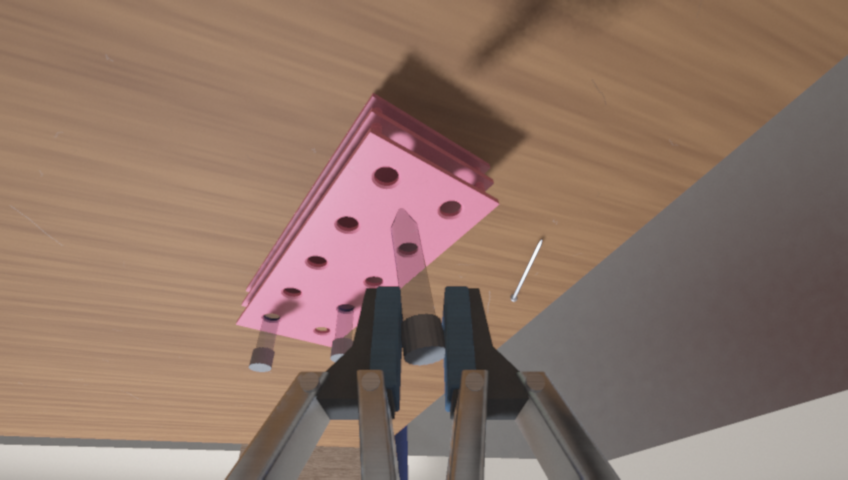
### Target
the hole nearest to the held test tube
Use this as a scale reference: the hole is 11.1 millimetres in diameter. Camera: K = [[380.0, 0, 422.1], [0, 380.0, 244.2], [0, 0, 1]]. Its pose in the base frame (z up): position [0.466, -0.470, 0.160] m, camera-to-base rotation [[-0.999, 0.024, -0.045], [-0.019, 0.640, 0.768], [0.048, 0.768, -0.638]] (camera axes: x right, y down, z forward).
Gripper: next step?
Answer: Tilt the held test tube's rear end 6° left, pivoting on its tip. Move the held test tube 6.2 mm left and 2.6 mm away from the camera. Then push it straight in.

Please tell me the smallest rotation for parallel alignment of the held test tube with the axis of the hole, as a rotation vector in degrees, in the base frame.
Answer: [0, 6, 0]

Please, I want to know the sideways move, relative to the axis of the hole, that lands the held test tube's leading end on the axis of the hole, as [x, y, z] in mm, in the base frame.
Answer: [6.3, 2.4, 0.0]

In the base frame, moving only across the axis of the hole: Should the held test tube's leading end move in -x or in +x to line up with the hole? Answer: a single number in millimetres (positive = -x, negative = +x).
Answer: -6.3
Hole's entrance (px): x=386, y=177
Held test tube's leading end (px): x=401, y=210
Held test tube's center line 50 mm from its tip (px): x=420, y=323
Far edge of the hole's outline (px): x=386, y=187
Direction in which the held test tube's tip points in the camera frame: [-0.15, -0.77, 0.62]
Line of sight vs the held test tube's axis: 46°

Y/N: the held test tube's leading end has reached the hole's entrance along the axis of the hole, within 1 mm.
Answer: No
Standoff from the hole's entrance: 22.5 mm
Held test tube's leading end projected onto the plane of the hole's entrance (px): x=400, y=173
